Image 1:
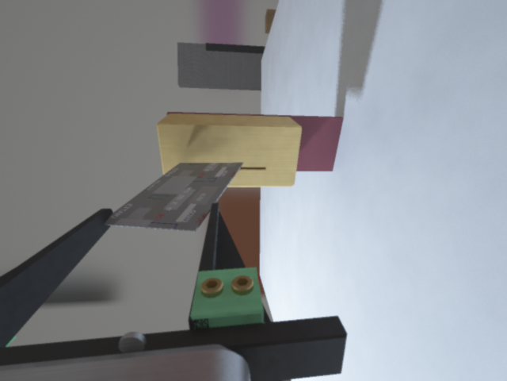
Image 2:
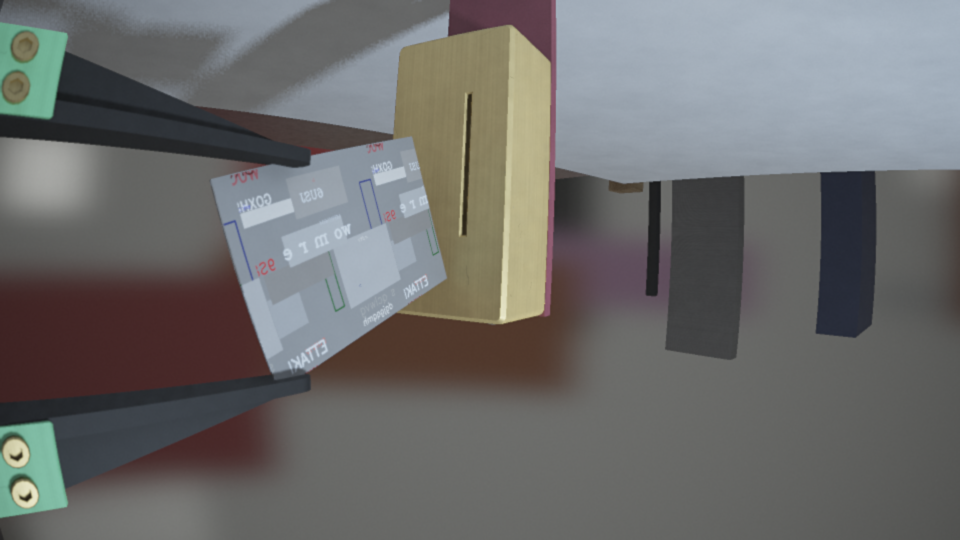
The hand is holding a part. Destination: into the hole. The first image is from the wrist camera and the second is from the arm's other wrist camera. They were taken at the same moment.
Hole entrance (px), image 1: [233, 168]
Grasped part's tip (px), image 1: [210, 163]
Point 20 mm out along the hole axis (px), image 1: [234, 177]
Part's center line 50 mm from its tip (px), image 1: [180, 192]
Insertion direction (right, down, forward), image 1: [-0.09, -0.45, 0.89]
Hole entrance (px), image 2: [465, 162]
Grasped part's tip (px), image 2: [428, 208]
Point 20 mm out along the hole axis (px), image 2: [436, 152]
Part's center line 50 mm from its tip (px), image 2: [338, 246]
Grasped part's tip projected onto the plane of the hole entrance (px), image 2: [444, 211]
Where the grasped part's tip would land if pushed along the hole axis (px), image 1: [211, 158]
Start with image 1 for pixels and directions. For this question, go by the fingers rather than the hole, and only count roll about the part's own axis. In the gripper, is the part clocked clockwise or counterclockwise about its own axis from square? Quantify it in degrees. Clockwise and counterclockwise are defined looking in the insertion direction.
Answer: Counterclockwise, 5°
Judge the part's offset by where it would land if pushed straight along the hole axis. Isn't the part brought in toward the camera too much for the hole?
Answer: Yes
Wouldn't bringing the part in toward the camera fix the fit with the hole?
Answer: No
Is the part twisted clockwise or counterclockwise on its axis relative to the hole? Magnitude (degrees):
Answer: Counterclockwise, 8°
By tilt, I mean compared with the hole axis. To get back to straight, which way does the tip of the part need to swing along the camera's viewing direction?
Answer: Away from the camera
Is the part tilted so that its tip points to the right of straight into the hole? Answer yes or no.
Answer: yes
